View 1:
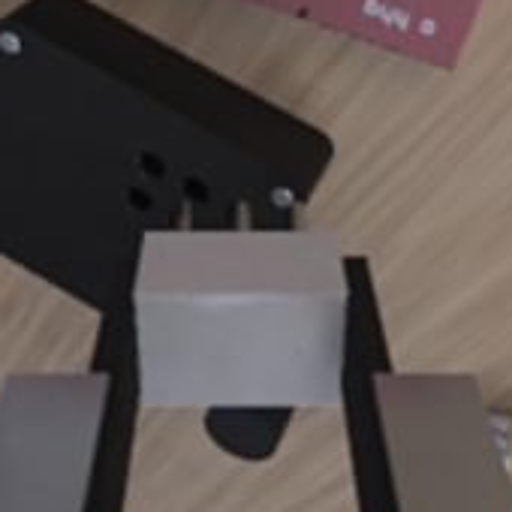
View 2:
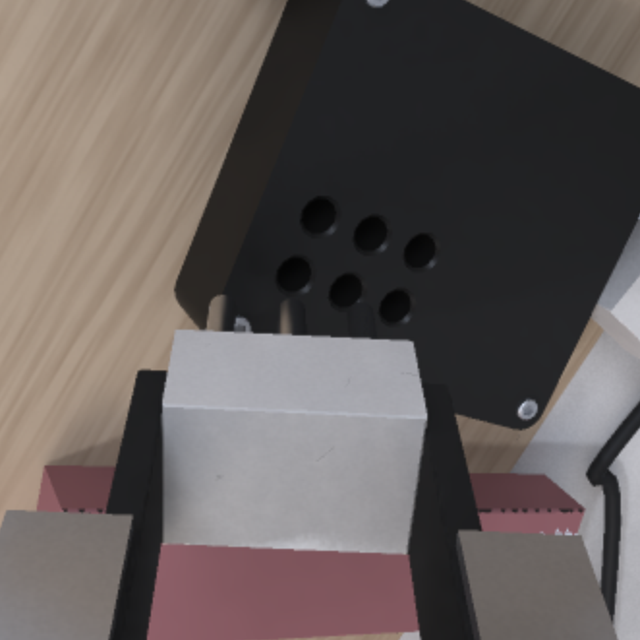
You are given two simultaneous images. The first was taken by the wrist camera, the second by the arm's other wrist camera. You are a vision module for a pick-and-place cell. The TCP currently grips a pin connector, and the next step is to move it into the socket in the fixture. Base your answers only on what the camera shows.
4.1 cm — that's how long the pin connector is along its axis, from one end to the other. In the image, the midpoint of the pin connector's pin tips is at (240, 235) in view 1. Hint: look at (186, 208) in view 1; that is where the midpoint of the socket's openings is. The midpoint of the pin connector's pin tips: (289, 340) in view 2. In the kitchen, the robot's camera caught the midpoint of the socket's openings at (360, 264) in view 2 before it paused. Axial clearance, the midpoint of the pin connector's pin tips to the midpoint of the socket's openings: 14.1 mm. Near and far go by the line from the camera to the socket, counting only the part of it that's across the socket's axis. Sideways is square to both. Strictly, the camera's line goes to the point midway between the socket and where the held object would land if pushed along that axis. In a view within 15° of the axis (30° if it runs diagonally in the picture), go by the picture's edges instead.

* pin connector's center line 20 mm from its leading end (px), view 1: (240, 286)
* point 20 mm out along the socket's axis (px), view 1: (149, 256)
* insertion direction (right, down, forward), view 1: [0.37, -0.55, 0.75]
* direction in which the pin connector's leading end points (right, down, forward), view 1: [0.00, -0.49, 0.87]
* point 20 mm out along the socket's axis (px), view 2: (409, 301)
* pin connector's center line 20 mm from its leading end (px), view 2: (289, 402)
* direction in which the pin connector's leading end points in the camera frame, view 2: [0.00, -0.49, 0.87]
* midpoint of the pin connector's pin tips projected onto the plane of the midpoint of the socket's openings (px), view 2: (261, 311)
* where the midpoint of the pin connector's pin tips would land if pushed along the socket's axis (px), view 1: (263, 200)
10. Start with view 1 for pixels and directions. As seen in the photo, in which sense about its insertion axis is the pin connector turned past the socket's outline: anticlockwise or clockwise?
anticlockwise
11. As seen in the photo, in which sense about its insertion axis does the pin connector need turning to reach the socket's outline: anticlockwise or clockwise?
clockwise
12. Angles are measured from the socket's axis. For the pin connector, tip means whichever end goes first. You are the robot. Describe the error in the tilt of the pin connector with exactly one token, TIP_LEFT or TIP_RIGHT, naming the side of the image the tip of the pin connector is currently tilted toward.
TIP_LEFT
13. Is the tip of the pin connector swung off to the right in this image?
No.
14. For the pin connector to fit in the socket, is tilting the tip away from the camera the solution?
No
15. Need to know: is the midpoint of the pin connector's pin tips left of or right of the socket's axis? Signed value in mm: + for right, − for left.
13.8
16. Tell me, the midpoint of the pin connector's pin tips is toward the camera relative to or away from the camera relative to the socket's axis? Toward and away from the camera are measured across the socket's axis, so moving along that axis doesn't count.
toward
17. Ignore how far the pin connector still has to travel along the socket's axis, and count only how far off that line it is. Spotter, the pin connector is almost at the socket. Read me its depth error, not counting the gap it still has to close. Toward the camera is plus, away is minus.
+16.4 mm
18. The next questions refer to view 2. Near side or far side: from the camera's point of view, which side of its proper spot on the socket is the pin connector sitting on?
Near side
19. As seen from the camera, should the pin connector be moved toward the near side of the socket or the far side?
far
